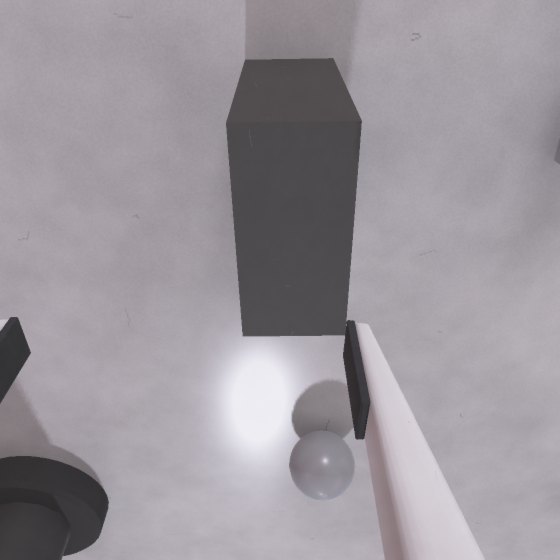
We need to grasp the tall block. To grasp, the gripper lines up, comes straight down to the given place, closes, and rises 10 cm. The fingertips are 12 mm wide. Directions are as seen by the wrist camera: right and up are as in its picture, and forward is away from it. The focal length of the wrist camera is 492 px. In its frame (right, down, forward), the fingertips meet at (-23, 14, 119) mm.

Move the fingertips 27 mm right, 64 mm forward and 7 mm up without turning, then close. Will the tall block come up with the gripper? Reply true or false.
false
